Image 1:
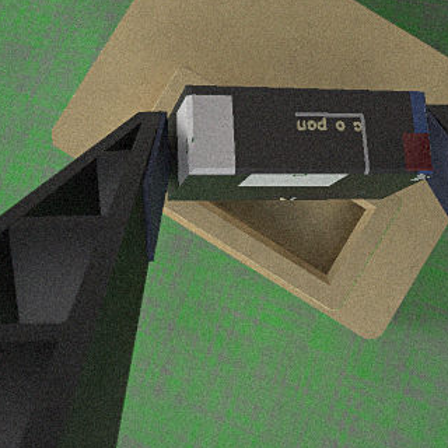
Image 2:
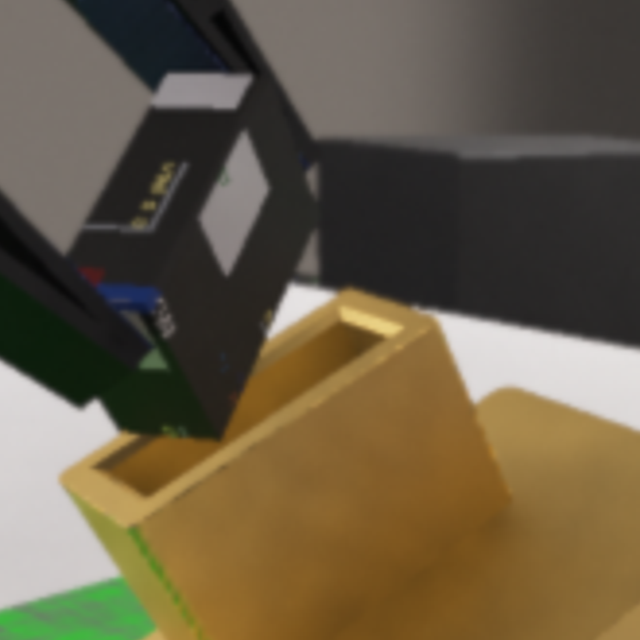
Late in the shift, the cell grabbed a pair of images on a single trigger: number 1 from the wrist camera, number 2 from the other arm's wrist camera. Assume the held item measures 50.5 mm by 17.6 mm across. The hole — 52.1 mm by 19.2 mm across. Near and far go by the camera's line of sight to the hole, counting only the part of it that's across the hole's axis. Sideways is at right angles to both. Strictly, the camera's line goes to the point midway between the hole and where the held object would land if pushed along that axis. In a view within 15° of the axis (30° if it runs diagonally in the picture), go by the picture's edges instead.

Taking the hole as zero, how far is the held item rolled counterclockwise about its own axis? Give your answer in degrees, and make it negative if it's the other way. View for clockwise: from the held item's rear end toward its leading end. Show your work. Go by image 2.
Across its leading end, its midline runs from (182, 320) to (270, 326)
Matched to the hole, that would run from (198, 301) to (254, 344)
So it's rolled about 33° counterclockwise
Answer: 33
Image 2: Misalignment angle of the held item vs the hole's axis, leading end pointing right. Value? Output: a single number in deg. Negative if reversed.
-2
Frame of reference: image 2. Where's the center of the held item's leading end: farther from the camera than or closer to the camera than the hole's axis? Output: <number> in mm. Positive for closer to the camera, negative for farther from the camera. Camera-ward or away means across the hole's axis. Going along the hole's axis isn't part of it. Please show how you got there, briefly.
Leading end at (226, 323), hole at (248, 396)
Gap along the axis ≈ 15.9 mm
Pushed straight in, it lands at (268, 404)
Its miss has a component of 15.9 px closer to the camera
Scale that way ≈ 2.42 px/mm
Offset = 15.9 / 2.42 = 6.6 mm
Answer: 6.6
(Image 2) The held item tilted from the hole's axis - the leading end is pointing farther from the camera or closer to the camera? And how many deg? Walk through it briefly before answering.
If it were straight, the held item would be seen about 69° from end-on
It's seen about 50° from end-on
Its rear end leans 69 - 50 = 19° closer to the camera, so its leading end points farther from the camera
Answer: 19° farther
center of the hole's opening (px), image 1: (258, 187)
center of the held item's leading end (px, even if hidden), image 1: (274, 163)
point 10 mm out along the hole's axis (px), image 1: (259, 189)
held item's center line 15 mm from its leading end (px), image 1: (294, 146)
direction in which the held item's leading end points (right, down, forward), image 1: [-0.24, 0.30, 0.92]
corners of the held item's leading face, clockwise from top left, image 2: (231, 219), (315, 223), (219, 440), (127, 432)
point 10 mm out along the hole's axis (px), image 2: (221, 347)
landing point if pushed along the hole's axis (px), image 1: (271, 162)
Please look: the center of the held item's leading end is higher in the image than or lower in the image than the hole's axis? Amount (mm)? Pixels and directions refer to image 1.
6.2 mm higher
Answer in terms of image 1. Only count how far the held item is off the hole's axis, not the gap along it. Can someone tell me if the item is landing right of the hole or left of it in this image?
It's landing right of it.
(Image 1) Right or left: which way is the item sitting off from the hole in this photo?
right
